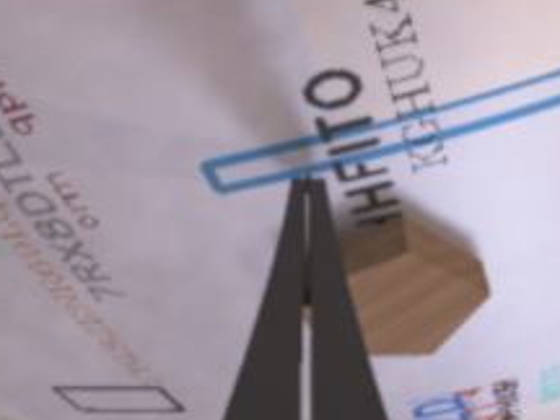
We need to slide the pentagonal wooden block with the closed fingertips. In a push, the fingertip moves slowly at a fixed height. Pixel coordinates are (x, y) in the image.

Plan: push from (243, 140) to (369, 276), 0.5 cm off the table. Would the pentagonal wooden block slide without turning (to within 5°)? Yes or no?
Yes
